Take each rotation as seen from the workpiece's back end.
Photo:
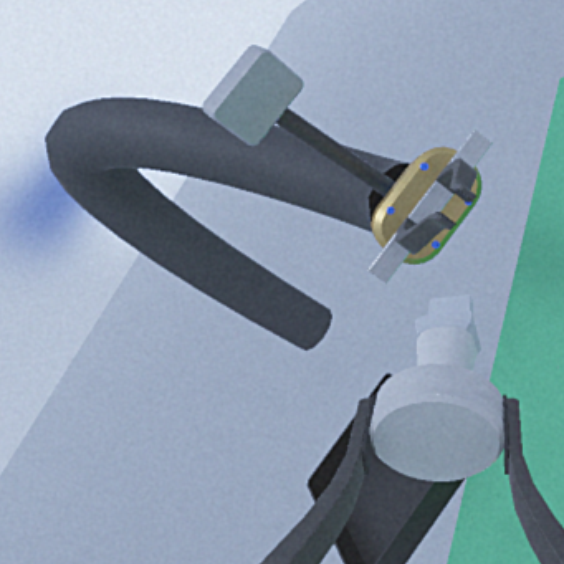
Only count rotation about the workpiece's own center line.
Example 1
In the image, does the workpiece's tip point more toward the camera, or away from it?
Away

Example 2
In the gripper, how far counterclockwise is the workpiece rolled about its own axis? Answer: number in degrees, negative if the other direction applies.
+11

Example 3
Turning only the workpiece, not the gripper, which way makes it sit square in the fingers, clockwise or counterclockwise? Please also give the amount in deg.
Clockwise, 11 degrees
